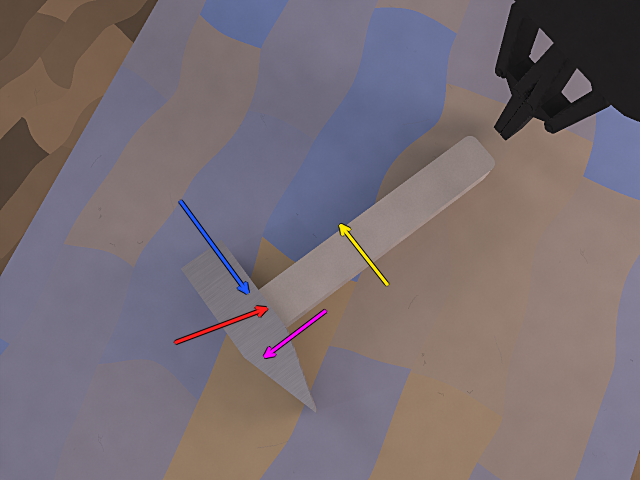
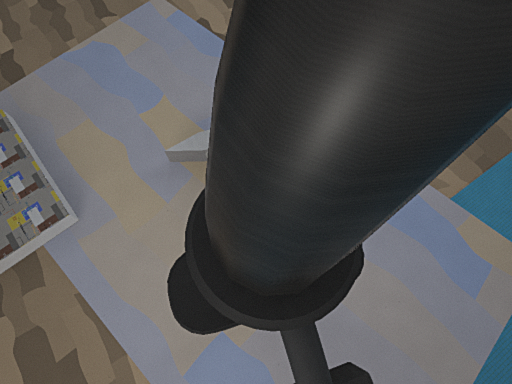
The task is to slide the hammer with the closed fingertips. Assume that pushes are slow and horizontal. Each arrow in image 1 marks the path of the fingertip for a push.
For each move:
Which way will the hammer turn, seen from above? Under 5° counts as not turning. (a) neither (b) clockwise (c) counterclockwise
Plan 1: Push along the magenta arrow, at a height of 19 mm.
b
